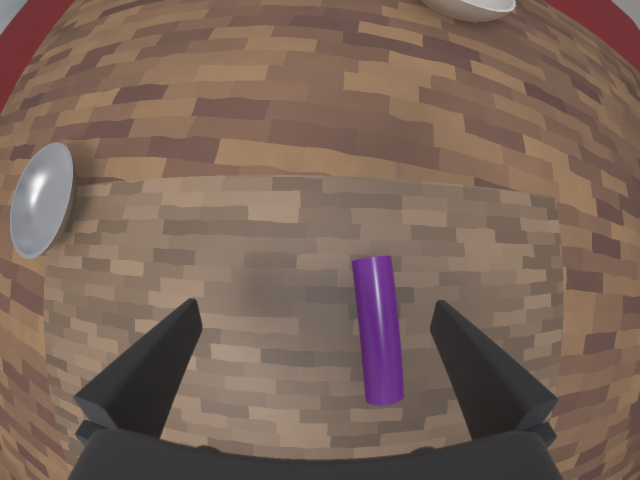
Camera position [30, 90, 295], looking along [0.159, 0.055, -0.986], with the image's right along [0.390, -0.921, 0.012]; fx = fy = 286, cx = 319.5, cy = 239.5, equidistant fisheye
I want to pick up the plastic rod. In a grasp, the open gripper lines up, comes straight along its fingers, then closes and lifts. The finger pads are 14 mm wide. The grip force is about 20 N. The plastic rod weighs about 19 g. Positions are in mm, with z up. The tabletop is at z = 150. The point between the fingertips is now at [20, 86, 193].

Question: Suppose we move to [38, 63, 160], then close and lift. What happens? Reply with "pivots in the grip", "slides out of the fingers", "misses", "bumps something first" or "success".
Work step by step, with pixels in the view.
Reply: Open fingertips: [281, 295] and [456, 292]
Their height above the table: 10 mm
Way in: clear.
The fingers overlap it by 15 mm from their tips.
Width at the pads: 20 mm
Once gripped, the pads press on it about 10° from head-on.
Weight: about 19 g
Center of mass: [379, 331]
The pads can hold that.
Answer: success
